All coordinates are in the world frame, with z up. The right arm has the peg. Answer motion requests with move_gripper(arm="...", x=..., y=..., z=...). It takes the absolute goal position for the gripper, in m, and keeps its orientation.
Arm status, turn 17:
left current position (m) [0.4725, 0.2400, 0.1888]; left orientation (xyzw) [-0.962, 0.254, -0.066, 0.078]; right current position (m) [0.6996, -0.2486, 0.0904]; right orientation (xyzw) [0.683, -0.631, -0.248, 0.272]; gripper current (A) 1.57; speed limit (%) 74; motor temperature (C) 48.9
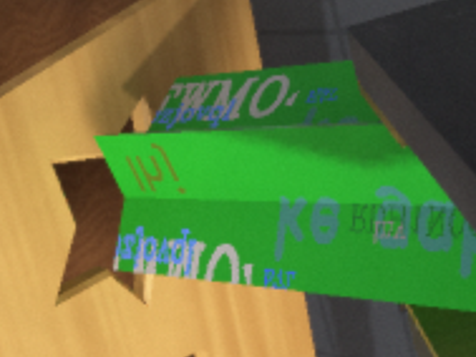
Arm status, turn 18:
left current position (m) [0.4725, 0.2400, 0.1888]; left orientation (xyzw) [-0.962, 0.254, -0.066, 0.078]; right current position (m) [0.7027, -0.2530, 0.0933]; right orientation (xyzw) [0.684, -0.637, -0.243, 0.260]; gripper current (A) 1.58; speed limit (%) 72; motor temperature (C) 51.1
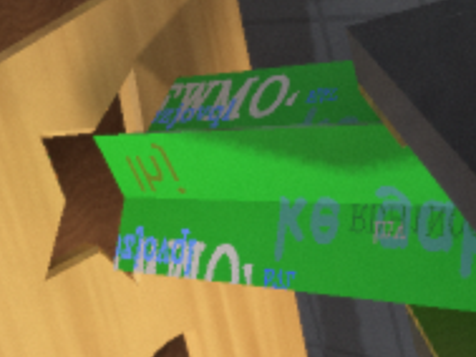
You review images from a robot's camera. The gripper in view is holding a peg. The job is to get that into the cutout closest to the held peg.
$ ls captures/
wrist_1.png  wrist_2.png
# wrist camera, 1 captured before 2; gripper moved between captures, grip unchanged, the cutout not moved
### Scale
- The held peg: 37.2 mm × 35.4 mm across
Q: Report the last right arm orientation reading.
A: [0.684, -0.637, -0.243, 0.260]
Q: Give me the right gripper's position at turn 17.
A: [0.6996, -0.2486, 0.0904]
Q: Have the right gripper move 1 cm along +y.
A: move_gripper(arm="right", x=0.7027, y=-0.2430, z=0.0933)
